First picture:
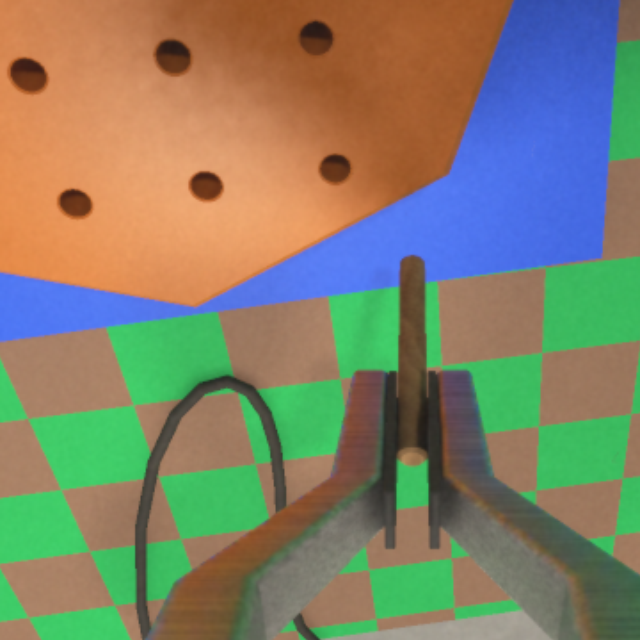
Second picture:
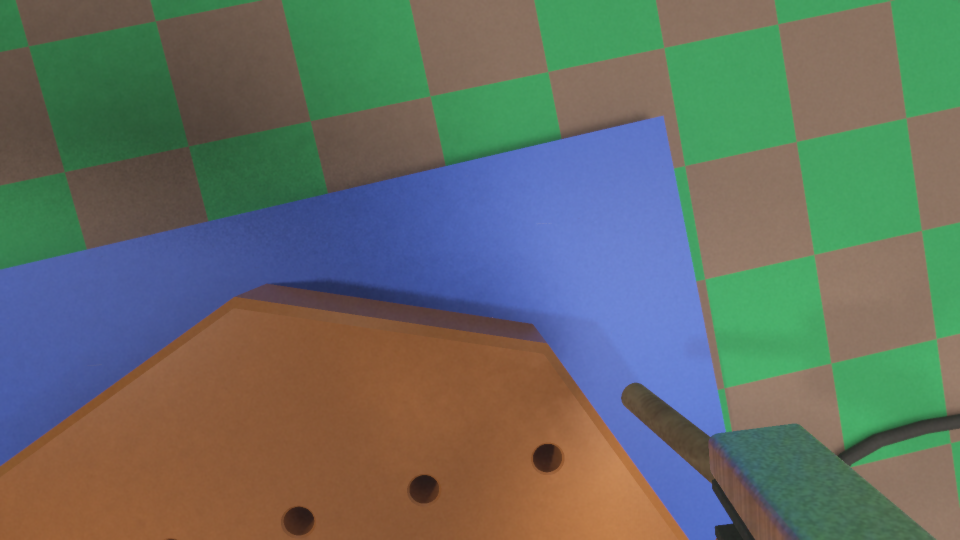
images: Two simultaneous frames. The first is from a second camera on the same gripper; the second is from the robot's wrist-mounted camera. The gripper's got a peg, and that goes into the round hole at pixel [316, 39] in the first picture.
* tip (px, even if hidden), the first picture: (412, 262)
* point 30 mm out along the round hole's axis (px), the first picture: (325, 110)
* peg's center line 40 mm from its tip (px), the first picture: (412, 422)
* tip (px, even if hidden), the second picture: (632, 394)
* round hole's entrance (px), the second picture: (424, 490)
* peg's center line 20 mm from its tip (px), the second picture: (694, 446)
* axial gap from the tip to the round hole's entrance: 10.2 mm
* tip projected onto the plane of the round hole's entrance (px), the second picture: (616, 379)
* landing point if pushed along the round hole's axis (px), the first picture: (406, 235)
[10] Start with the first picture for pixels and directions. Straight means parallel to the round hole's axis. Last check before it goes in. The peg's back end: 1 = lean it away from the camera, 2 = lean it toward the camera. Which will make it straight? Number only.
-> 2
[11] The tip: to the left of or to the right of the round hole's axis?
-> right
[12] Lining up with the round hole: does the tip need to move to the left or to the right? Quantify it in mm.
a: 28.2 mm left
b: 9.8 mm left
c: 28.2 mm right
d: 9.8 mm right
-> b
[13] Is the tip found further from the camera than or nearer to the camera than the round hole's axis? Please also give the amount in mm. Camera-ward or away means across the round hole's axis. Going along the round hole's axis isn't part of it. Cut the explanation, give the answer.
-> further, 42.7 mm
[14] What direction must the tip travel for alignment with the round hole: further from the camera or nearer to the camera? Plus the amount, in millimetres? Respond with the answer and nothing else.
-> nearer, 42.7 mm
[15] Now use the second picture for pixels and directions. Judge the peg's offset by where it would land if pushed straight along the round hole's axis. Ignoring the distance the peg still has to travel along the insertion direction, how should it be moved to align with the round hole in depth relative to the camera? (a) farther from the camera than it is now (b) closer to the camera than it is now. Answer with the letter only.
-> a
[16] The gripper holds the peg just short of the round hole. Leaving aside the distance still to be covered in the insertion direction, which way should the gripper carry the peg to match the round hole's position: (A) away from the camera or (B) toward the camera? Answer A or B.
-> A
